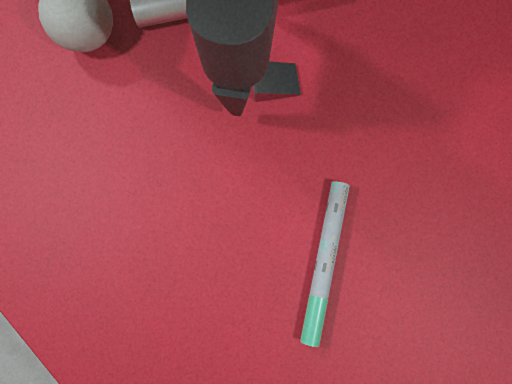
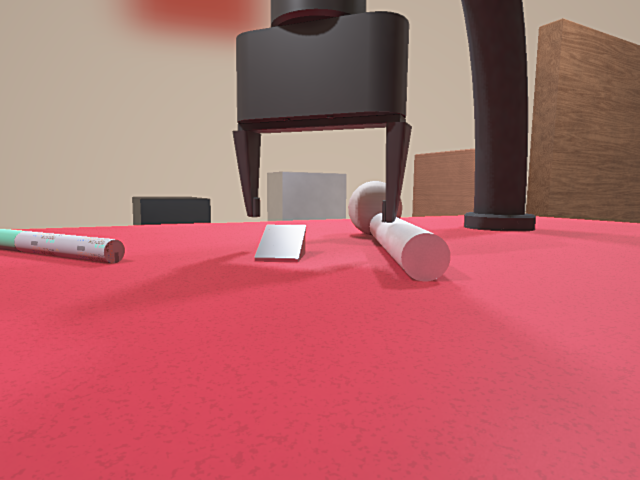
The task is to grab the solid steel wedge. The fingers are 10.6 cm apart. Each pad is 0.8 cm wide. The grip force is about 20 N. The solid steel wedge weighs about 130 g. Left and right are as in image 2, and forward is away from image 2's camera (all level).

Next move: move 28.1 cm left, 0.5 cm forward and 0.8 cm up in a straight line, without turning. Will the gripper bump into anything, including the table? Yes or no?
No
